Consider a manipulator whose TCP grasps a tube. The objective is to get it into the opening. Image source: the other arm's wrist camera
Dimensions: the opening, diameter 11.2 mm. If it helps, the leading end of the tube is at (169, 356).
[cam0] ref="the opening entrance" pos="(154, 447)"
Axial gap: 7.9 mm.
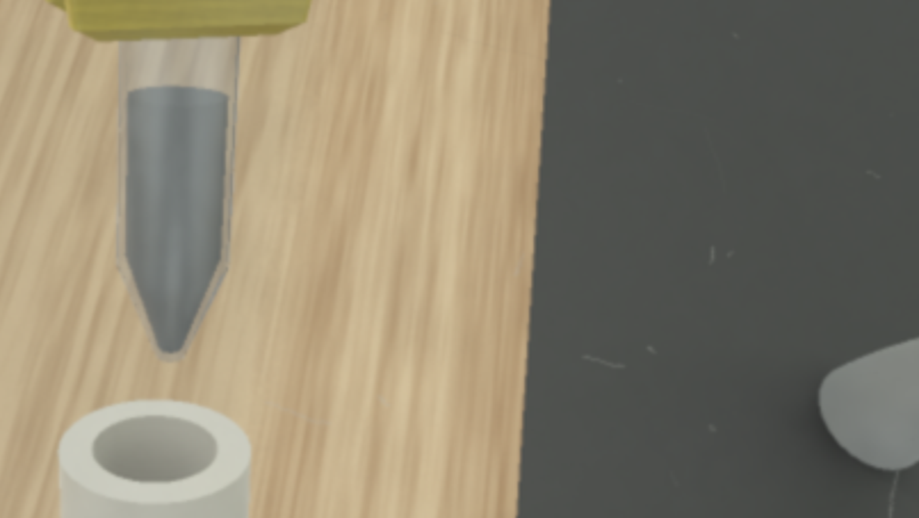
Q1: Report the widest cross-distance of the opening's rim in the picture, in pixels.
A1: 126

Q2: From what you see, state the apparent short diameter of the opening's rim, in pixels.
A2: 67

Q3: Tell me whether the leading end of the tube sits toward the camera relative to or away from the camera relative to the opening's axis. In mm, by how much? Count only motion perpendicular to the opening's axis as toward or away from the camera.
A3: 2 mm away

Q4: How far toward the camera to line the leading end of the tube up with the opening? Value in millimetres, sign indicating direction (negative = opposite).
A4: 2

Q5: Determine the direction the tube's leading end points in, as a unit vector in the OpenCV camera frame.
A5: [-0.03, 0.94, 0.33]

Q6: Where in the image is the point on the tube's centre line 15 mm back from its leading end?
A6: (174, 192)

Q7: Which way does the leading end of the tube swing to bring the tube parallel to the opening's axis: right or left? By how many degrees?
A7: 1 degree right

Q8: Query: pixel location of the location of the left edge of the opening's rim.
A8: (91, 447)

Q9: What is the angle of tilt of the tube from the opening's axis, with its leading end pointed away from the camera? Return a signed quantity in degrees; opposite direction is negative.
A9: -2

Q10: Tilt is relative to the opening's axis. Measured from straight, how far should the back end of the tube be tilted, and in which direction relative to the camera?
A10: 2°, toward the camera

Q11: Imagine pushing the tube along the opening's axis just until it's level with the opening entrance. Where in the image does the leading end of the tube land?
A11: (169, 434)

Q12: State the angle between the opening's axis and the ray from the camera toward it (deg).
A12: 58

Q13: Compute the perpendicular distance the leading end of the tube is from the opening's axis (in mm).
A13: 3
